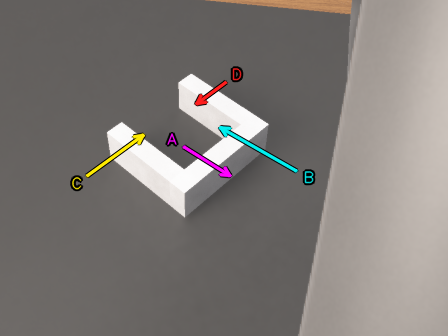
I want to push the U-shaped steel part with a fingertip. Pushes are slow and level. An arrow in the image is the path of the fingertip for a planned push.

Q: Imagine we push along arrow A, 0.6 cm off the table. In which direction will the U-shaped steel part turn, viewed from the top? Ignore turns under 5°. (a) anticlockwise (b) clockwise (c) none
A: c
